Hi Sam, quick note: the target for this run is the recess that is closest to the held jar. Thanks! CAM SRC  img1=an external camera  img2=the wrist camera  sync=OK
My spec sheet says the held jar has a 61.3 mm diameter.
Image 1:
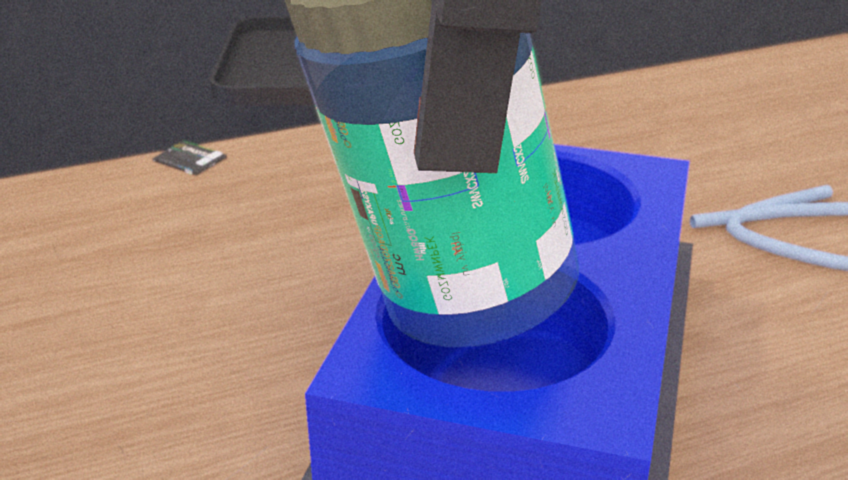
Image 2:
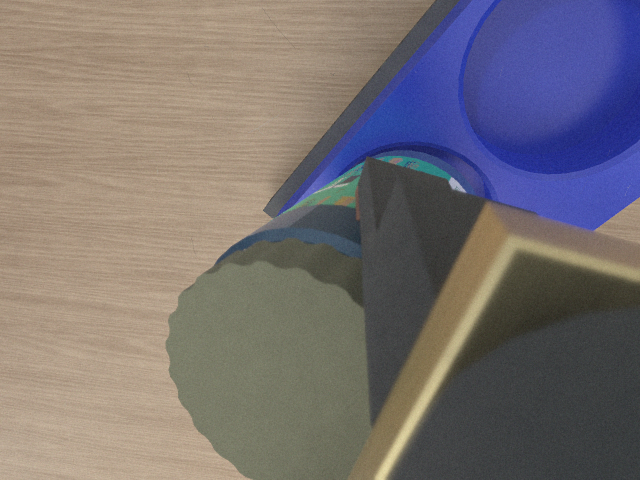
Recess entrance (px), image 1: [494, 312]
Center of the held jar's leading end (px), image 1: [483, 286]
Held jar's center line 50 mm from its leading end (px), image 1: [444, 148]
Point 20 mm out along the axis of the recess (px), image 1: [497, 259]
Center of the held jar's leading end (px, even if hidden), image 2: [404, 225]
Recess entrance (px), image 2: [407, 229]
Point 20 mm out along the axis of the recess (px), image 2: [408, 251]
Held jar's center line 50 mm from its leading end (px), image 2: [367, 277]
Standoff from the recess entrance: 7.3 mm
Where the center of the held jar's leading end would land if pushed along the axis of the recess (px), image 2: [404, 218]
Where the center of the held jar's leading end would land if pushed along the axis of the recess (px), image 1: [482, 305]
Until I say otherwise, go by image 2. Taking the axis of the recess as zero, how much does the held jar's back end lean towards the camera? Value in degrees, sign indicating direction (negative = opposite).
+6
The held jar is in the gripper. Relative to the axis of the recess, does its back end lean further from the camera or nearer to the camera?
Nearer
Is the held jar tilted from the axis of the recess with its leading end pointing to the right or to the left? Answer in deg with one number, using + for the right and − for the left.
+13
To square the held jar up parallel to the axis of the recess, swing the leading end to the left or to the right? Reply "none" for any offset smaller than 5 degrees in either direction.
Left
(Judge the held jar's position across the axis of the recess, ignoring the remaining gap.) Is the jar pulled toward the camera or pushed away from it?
pulled
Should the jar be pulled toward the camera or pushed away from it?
pushed
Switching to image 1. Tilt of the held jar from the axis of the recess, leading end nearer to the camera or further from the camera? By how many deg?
Further, 2 degrees
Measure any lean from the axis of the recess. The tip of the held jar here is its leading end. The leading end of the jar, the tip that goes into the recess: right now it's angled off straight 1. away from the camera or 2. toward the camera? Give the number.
1
